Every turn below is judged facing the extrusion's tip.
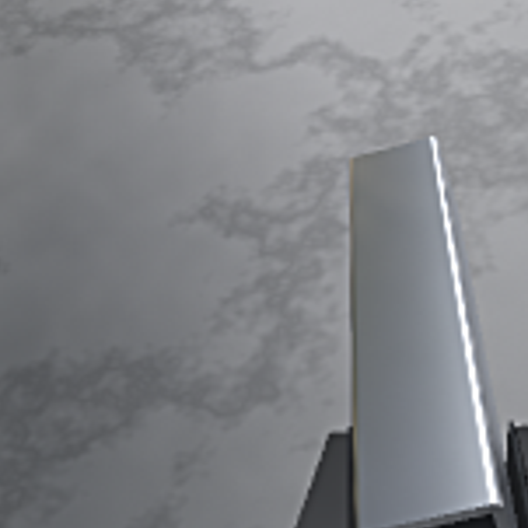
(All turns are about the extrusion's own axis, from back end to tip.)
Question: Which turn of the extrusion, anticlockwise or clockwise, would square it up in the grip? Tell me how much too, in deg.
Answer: anticlockwise, 15.2°
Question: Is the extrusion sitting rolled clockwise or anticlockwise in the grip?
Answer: clockwise
